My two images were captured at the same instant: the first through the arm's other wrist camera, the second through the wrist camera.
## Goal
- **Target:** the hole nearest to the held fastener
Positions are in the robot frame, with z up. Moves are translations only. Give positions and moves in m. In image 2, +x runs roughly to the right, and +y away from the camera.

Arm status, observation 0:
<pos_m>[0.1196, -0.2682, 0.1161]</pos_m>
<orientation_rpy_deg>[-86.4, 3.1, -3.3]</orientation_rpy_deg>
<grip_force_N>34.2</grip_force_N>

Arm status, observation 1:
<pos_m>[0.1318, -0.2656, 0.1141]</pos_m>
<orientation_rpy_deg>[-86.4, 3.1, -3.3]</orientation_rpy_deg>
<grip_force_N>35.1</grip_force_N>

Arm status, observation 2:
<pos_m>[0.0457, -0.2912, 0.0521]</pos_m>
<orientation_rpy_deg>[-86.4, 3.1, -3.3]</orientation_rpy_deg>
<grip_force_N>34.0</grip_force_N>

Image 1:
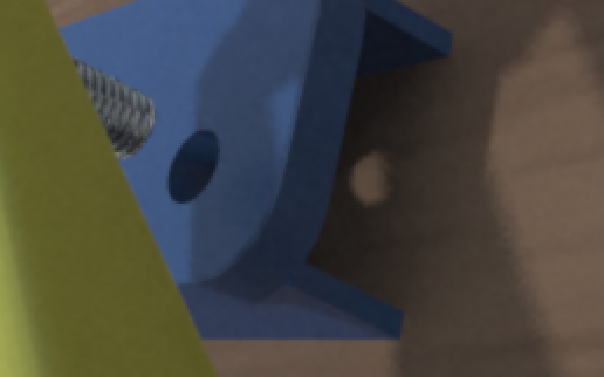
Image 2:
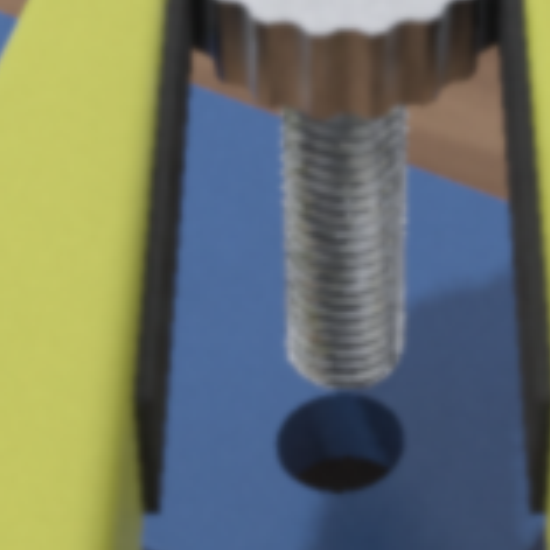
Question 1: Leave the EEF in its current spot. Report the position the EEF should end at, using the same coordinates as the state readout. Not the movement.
[0.0457, -0.2912, 0.0521]
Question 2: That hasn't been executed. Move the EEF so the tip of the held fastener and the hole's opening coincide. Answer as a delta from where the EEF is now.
[-0.0008, -0.0002, -0.0091]
